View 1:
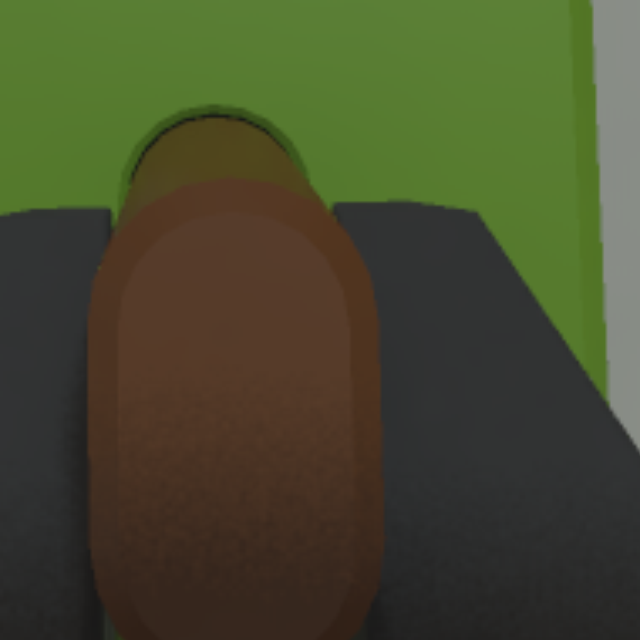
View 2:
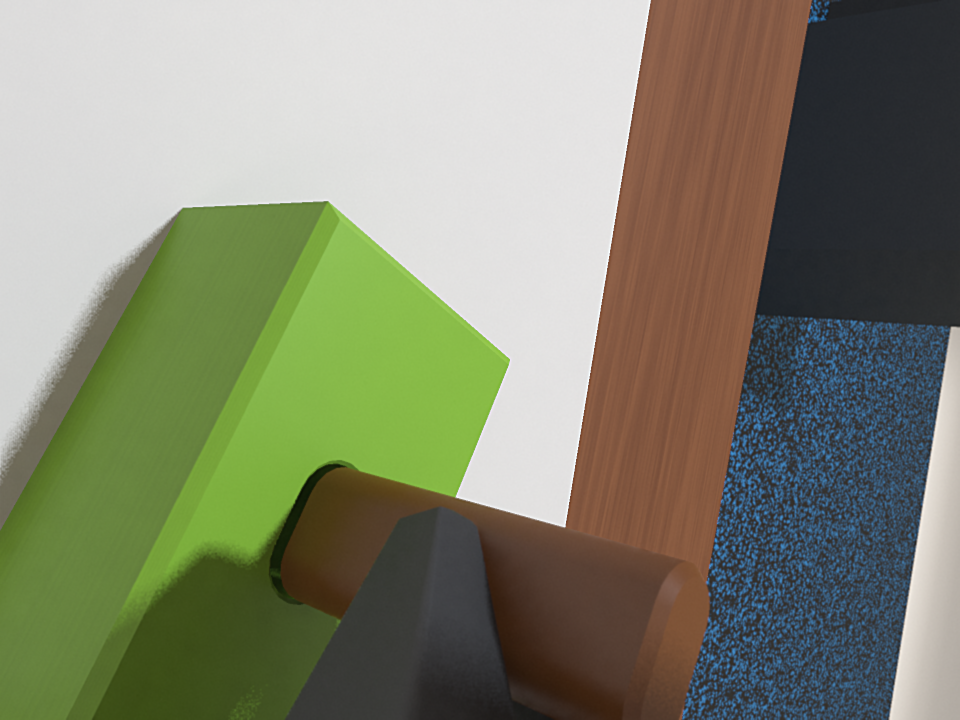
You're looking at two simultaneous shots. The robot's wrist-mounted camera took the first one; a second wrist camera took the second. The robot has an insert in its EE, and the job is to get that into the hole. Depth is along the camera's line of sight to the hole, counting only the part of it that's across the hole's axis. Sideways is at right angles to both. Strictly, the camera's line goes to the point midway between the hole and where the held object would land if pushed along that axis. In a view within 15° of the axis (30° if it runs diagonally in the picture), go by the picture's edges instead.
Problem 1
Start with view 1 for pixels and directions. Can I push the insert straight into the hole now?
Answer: Yes. It's lined up and straight, so guide it straight in.
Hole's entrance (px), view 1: (216, 264)
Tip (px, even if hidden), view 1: (216, 264)
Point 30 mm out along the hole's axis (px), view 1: (223, 348)
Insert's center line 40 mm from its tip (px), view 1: (230, 388)
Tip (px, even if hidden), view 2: (321, 531)
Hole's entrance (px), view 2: (320, 531)
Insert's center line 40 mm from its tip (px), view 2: (588, 628)
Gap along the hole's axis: 0.2 mm
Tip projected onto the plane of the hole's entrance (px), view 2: (320, 531)
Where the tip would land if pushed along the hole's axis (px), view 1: (216, 264)
